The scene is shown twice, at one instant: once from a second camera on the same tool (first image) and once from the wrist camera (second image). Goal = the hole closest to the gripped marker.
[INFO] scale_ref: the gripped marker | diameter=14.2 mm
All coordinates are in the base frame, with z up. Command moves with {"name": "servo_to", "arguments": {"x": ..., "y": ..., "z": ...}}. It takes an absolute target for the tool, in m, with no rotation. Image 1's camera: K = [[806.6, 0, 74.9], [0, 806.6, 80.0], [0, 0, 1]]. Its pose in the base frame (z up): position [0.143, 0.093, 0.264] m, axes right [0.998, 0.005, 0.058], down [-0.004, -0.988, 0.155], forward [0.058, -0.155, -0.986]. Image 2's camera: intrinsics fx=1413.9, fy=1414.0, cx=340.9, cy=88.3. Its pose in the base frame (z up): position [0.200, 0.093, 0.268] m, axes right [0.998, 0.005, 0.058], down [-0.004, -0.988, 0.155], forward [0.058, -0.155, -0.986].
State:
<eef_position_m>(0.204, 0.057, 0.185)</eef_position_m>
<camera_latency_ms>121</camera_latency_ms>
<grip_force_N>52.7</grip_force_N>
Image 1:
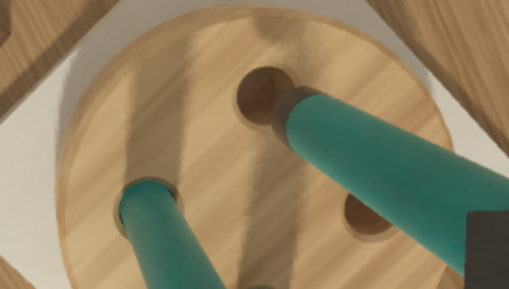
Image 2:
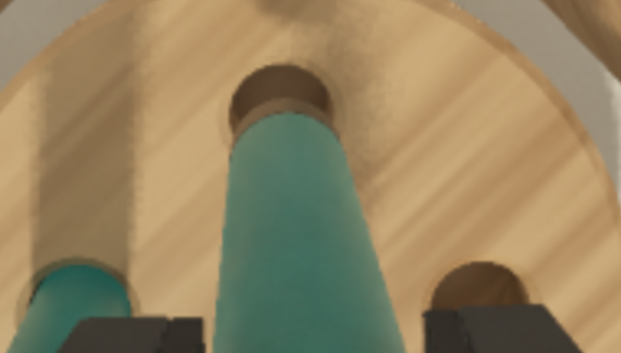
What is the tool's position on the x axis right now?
0.204
